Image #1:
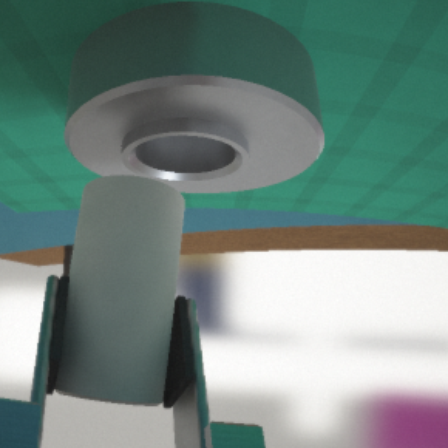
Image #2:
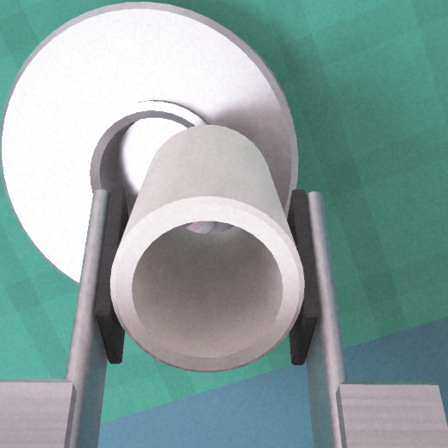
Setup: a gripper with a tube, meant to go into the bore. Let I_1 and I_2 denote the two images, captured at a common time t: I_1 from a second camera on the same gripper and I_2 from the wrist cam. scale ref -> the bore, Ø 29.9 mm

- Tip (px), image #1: (133,198)
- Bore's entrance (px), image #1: (185,160)
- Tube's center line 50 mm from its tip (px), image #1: (110,377)
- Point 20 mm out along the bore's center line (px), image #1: (185,224)
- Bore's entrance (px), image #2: (155,179)
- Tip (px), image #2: (208,188)
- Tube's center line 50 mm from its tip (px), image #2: (207,276)
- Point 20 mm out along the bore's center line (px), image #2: (138,195)
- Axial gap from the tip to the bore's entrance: 14 mm
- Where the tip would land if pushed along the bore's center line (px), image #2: (214,177)
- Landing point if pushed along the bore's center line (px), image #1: (135,155)

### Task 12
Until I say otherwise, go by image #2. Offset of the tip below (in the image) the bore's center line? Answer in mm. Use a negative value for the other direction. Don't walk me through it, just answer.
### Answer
-1

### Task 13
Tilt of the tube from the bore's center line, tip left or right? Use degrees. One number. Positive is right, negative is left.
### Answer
-6

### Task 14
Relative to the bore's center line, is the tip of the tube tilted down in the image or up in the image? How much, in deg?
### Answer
Up, 4 deg

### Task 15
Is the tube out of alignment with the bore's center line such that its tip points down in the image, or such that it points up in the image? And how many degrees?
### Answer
Up, 4 deg

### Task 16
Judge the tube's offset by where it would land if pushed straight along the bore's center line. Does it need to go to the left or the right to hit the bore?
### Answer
left

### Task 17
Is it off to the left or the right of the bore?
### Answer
right

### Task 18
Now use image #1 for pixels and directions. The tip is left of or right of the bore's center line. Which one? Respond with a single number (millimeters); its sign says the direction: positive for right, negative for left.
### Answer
-15
